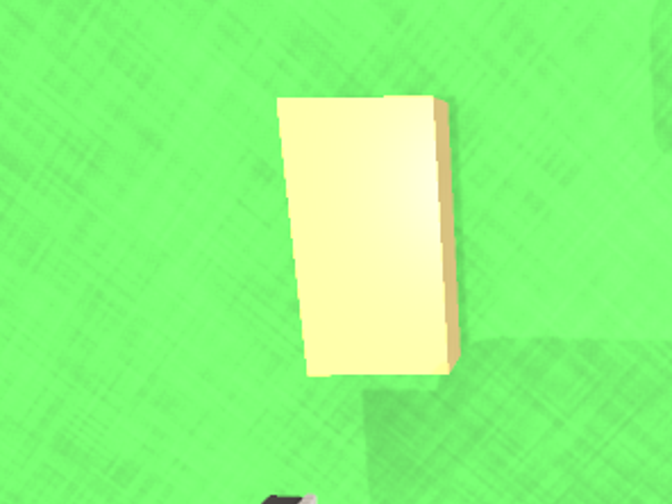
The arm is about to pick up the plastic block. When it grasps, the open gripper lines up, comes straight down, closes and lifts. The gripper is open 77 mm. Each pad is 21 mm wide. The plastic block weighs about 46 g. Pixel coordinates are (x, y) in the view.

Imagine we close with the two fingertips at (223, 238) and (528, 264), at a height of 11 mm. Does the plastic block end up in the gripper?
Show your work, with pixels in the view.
Way in: clear.
The fingers overlap it by 12 mm from their tips.
Width at the pads: 36 mm
Once gripped, the pads press on it head-on.
Weight: about 46 g
Center of mass: (377, 239), 3 mm horizontally from the middle of where it's gripped
The pads can hold that.
Answer: Yes
